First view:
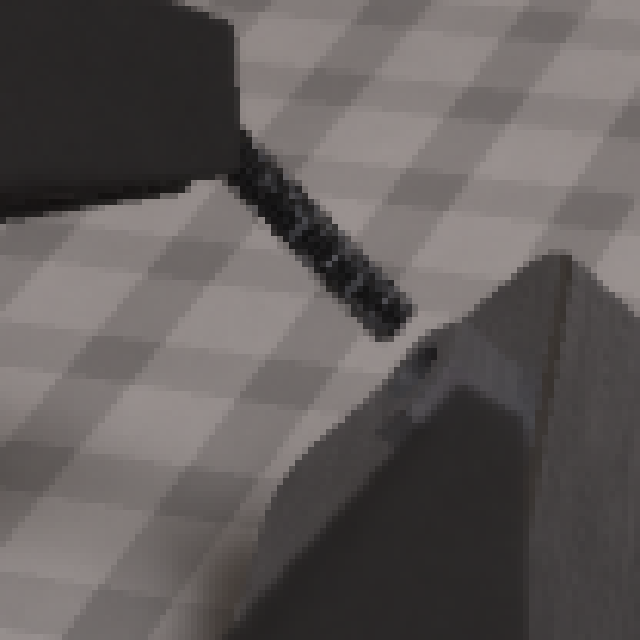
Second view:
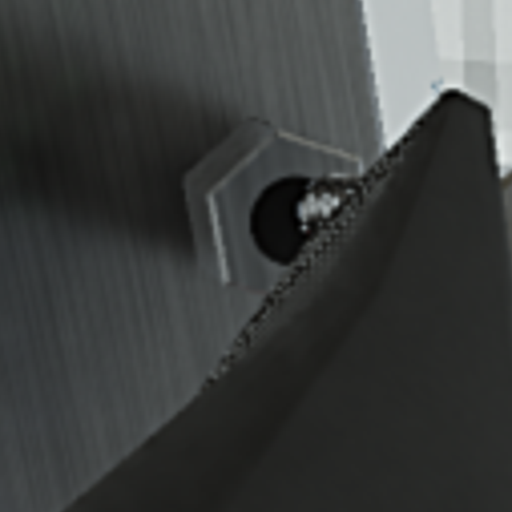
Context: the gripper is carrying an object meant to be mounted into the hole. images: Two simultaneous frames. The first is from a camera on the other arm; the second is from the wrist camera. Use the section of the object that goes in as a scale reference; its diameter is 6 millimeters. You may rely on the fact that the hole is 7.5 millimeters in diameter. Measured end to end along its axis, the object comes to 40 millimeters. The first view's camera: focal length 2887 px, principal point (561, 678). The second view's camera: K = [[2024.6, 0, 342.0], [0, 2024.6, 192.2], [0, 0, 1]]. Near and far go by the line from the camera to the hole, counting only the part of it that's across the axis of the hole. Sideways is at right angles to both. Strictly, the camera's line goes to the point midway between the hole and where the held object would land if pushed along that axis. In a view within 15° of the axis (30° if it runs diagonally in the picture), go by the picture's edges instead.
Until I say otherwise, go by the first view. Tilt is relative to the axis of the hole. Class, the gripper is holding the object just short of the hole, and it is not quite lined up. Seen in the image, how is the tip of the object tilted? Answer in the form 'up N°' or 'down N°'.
down 5°
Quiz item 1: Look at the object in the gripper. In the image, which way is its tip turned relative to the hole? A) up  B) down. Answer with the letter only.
B
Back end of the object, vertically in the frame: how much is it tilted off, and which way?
5°, up
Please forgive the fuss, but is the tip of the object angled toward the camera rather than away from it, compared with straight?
Yes
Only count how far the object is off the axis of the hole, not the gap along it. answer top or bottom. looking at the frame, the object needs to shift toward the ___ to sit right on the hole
bottom
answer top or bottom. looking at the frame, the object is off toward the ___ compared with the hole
top
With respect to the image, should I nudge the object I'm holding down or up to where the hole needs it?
down
